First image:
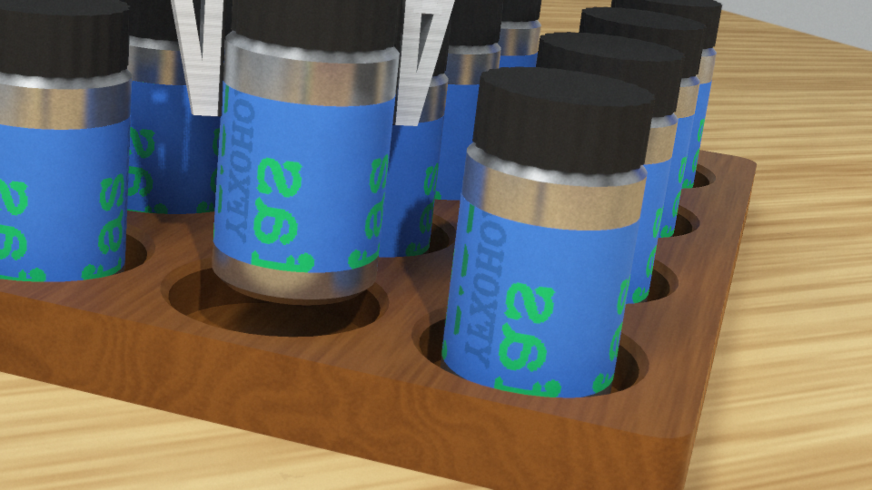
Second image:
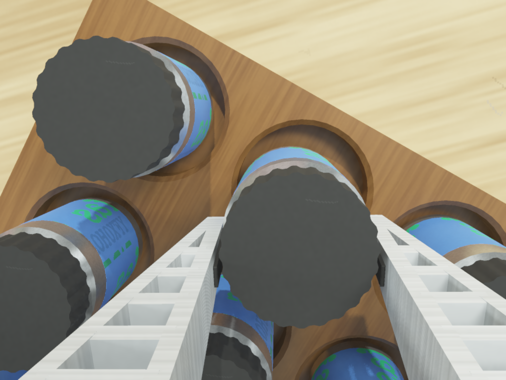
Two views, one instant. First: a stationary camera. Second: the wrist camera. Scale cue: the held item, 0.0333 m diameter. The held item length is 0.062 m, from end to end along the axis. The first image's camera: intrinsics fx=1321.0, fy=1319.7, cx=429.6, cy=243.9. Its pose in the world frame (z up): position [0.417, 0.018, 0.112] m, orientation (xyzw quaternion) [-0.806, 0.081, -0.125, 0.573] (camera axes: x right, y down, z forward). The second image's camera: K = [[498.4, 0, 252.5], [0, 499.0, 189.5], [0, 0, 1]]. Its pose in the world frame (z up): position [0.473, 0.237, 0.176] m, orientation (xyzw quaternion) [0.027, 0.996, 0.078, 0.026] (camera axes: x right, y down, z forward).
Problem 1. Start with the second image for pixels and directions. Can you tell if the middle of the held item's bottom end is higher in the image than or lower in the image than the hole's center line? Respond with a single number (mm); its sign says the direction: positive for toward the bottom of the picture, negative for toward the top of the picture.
2
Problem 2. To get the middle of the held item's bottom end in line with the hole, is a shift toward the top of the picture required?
Yes
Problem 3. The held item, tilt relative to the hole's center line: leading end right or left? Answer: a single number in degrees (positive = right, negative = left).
0.0
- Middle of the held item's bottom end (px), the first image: [294, 278]
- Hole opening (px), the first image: [276, 292]
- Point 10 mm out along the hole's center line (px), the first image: [279, 245]
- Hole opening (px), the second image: [301, 191]
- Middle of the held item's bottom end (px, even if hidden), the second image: [290, 198]
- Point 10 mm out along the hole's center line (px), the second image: [303, 196]
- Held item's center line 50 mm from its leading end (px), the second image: [296, 237]
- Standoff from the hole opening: 2 mm
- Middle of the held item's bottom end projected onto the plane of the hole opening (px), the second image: [290, 196]
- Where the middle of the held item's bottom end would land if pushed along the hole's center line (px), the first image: [293, 289]
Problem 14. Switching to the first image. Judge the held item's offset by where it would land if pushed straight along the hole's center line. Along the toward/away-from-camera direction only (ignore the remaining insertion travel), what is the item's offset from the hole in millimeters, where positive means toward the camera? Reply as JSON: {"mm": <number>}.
{"mm": -2}
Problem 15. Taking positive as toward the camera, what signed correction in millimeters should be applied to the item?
+2 mm
